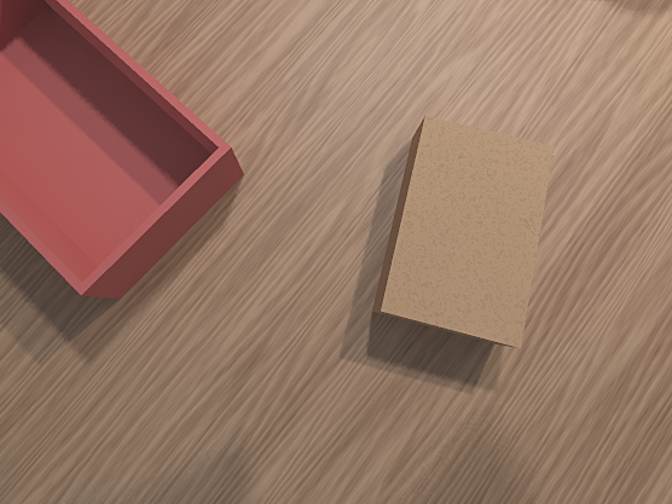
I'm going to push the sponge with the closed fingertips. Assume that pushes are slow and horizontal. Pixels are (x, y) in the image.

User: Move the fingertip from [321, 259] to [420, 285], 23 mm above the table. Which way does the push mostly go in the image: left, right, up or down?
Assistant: right

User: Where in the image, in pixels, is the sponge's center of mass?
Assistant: [460, 231]

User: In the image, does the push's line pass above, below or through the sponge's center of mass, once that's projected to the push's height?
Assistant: Below it

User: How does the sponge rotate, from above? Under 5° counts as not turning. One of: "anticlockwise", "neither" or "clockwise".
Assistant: anticlockwise
